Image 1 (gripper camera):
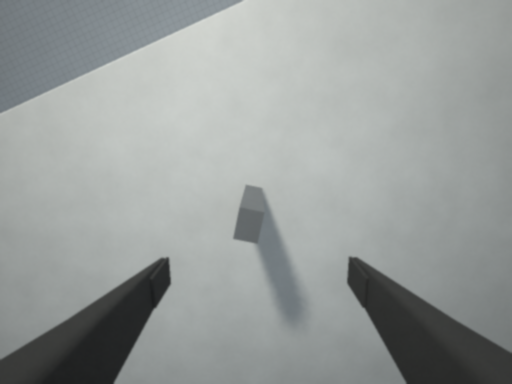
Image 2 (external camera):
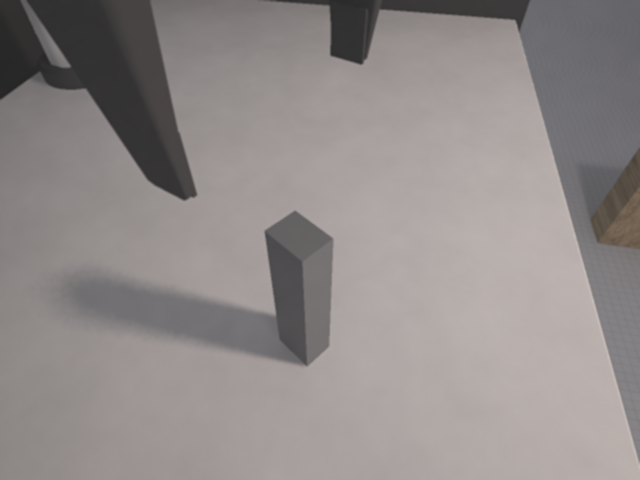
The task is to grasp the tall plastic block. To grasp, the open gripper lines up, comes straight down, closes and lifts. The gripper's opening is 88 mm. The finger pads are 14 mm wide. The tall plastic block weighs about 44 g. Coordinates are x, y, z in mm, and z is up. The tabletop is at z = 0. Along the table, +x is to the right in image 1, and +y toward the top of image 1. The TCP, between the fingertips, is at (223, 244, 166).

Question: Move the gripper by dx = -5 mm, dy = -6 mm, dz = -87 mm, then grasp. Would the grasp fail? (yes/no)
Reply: no

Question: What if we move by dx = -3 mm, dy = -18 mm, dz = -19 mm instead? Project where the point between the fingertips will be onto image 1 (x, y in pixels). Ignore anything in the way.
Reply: (253, 282)

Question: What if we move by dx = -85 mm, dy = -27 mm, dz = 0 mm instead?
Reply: (95, 316)

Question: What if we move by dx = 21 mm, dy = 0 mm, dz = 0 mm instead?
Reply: (300, 270)

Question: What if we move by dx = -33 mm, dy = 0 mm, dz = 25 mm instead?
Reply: (176, 301)

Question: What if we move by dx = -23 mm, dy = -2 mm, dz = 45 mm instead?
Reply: (188, 344)

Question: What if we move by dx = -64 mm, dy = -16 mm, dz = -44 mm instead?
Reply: (165, 258)

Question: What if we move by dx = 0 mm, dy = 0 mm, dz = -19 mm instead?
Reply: (258, 253)

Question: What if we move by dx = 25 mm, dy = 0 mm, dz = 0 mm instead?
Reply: (309, 270)
